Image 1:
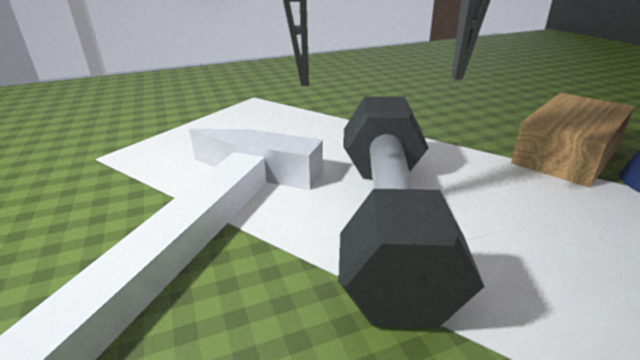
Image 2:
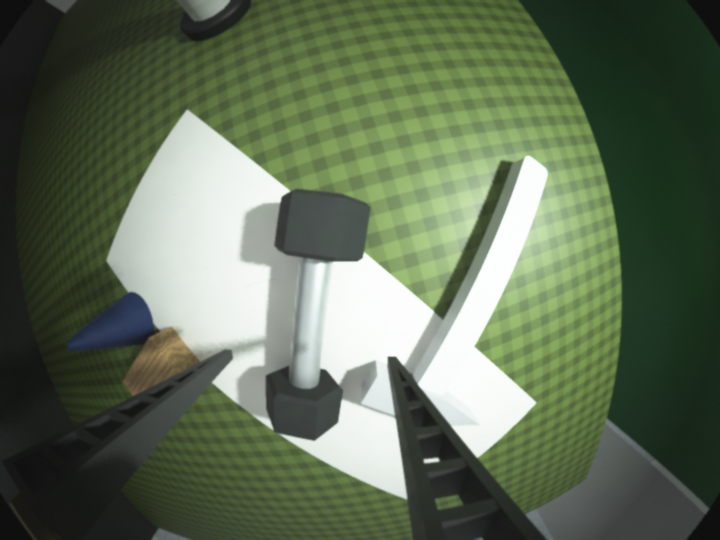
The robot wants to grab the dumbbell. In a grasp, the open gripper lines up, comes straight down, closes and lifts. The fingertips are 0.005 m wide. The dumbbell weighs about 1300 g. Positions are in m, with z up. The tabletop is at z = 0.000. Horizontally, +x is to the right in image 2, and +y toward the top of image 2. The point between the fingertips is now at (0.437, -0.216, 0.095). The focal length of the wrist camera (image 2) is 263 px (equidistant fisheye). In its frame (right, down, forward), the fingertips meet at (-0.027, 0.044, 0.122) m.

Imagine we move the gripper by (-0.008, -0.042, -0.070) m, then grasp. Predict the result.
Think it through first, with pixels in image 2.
Open fingertips: (269, 364) and (367, 368)
Their height above the table: 0.025 m
Way in: clear.
The fingers overlap it by 0.015 m from their tips.
Width at the pads: 0.024 m
Once gripped, the pads press on it about 5° from head-on.
Weight: about 1300 g
Center of mass: (308, 323), 0.039 m horizontally from the middle of where it's gripped
That's more twist than the pads can resist.
Answer: It swings in the fingers, since they grip too far from its center of mass.

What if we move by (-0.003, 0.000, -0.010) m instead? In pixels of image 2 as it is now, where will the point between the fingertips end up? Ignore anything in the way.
(303, 351)

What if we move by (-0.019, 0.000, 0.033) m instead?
(242, 390)
